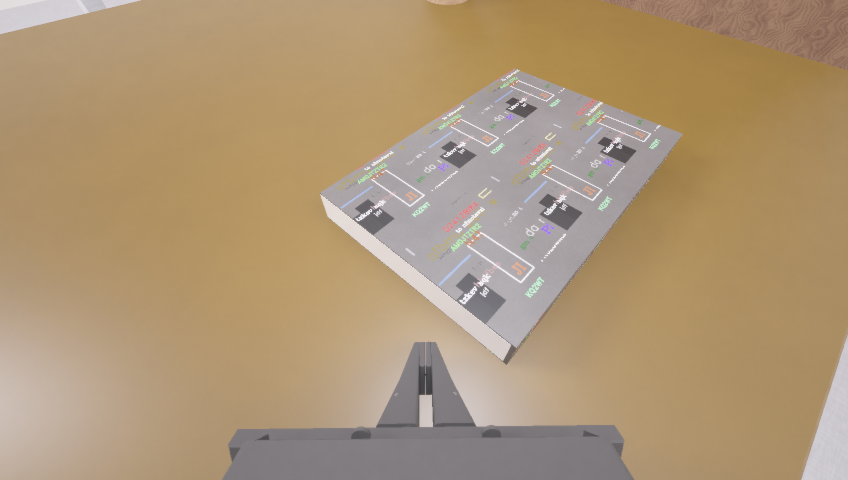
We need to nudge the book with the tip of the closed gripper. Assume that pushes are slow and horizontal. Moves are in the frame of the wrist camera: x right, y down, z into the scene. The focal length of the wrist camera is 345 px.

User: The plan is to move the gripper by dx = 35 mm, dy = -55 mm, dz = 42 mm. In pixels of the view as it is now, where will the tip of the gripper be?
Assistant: (489, 228)

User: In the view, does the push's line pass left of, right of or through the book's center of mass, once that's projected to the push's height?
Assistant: Through it

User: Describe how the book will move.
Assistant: It slides along with almost no turn.

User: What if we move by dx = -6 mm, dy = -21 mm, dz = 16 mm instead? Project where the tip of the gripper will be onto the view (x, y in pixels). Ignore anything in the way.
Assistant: (413, 299)

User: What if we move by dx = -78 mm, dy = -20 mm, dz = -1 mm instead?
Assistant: (237, 309)

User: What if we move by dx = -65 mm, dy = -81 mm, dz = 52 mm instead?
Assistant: (310, 182)
